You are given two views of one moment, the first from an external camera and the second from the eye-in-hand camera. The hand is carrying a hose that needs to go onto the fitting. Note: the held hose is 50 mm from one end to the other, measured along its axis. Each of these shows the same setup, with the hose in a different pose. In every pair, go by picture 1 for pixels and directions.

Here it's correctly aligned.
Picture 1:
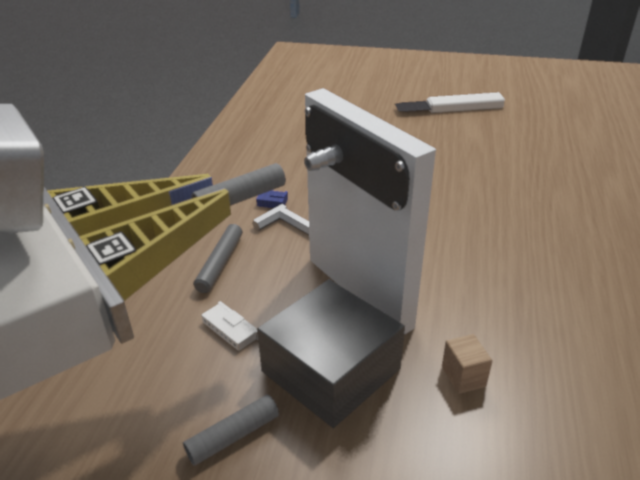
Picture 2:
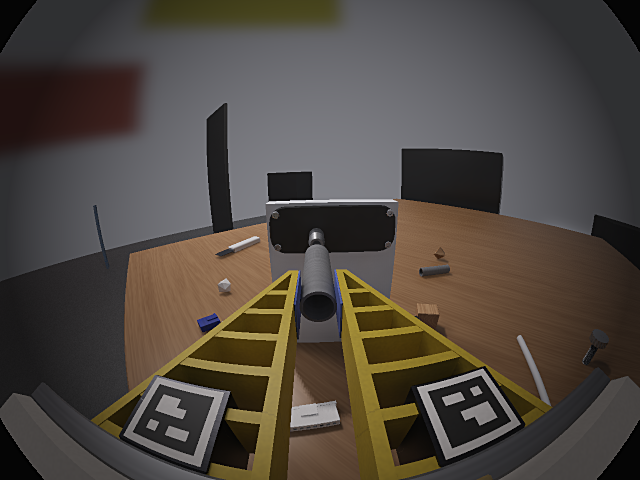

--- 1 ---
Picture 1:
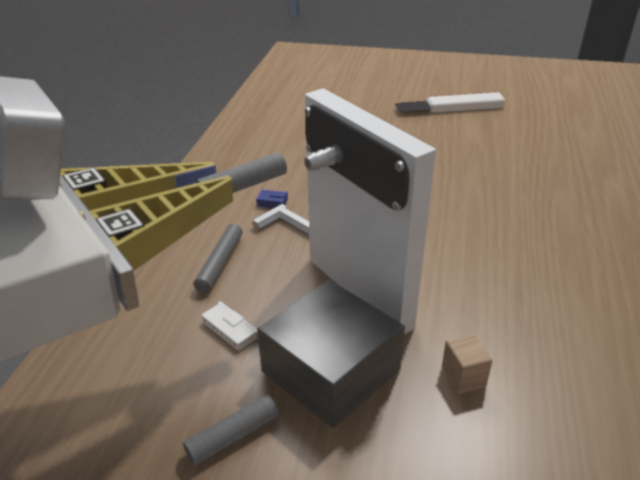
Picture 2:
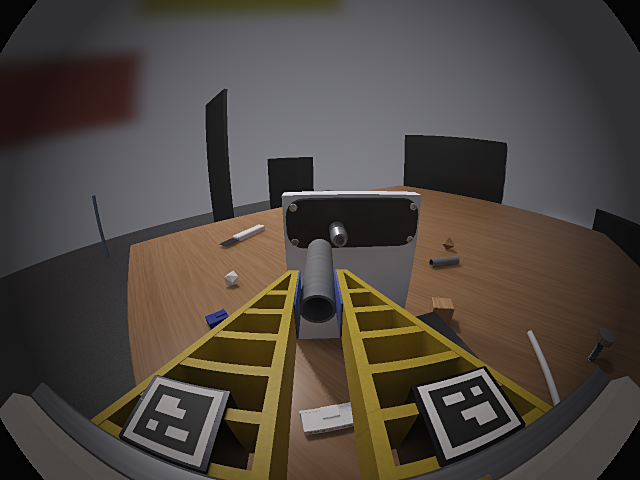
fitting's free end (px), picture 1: (308, 164)
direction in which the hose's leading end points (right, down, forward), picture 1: [0.83, -0.37, 0.42]

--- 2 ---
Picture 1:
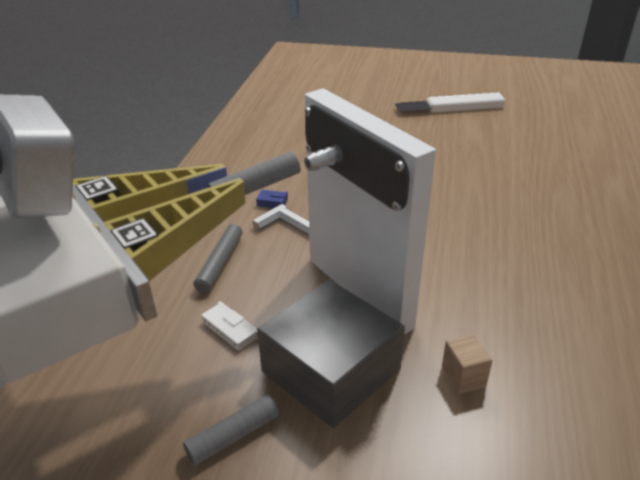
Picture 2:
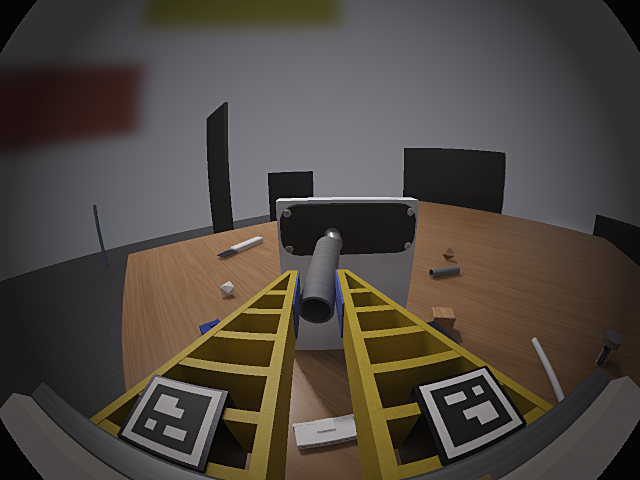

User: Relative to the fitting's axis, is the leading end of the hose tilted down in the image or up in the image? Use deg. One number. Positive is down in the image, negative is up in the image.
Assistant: -2
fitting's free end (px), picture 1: (308, 164)
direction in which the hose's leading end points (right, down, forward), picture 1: [0.88, -0.40, 0.27]

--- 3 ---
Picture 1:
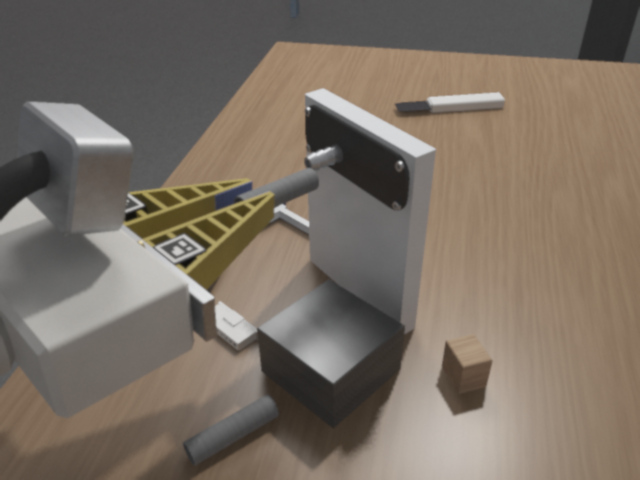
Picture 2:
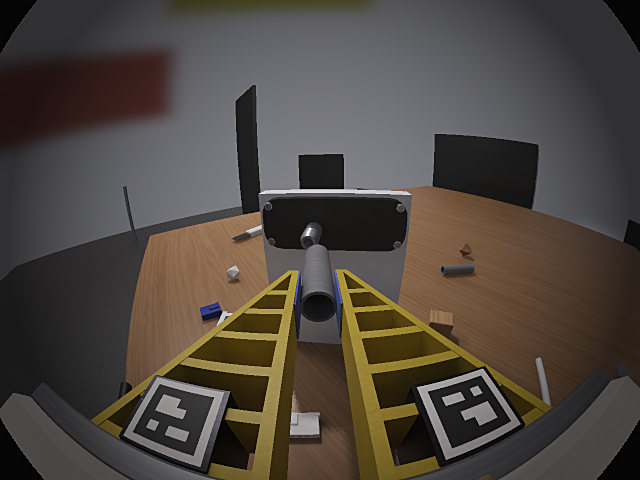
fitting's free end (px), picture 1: (308, 164)
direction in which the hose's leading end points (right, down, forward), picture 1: [0.72, -0.38, 0.59]

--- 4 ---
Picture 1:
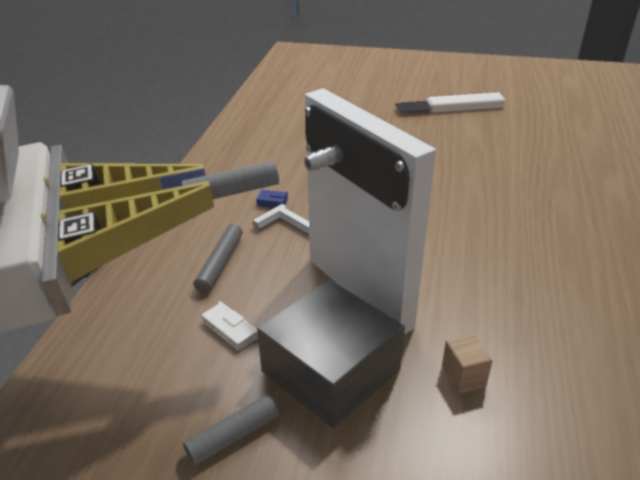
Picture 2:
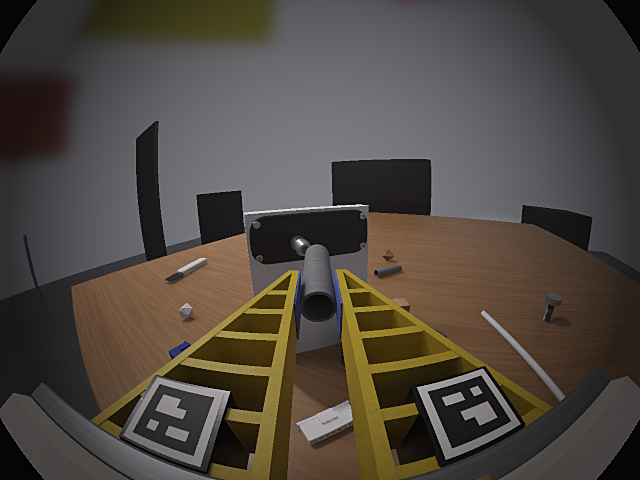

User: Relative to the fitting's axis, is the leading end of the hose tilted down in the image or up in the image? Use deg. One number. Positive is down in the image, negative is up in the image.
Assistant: 7
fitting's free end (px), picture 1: (308, 164)
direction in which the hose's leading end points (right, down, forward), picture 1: [0.95, -0.25, 0.19]

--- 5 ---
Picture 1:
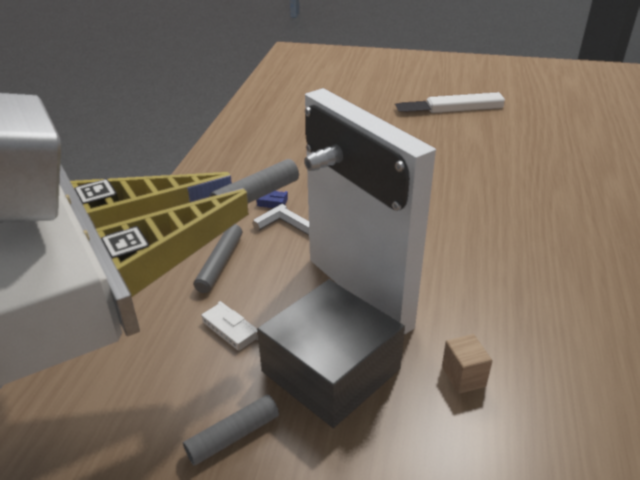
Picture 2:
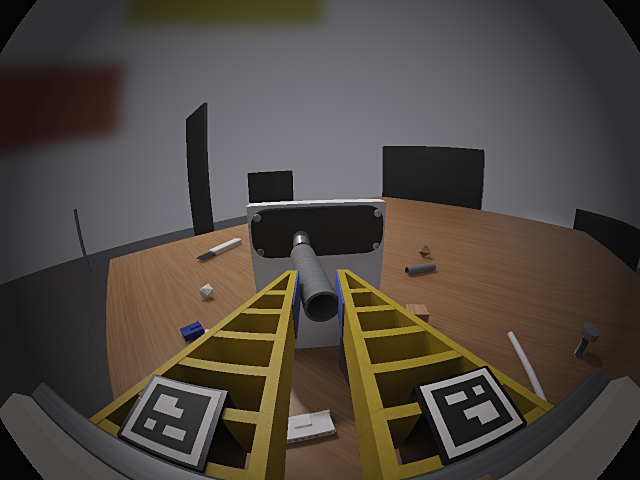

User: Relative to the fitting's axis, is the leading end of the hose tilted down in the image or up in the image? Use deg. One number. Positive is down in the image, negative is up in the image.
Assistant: -4
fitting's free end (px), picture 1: (308, 164)
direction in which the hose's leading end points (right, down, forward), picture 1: [0.74, -0.43, 0.51]
